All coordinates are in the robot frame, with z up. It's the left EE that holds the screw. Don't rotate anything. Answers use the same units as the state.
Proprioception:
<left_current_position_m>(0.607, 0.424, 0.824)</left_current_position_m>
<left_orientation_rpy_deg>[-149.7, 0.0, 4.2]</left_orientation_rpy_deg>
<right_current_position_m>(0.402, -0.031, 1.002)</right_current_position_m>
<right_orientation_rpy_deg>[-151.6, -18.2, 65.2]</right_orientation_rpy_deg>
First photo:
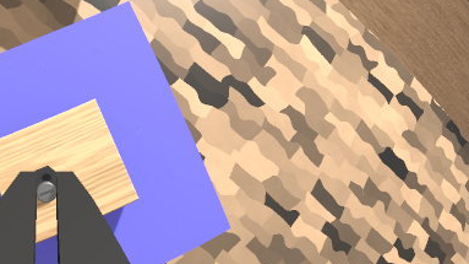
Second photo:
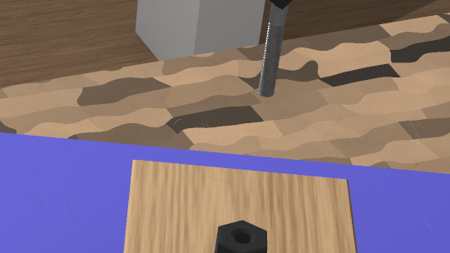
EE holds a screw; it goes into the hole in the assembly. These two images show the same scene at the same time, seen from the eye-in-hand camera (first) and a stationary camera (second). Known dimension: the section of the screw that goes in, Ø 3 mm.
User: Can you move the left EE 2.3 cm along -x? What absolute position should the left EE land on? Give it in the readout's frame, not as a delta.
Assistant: (0.584, 0.424, 0.824)
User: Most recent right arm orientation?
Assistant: [-151.6, -18.2, 65.2]
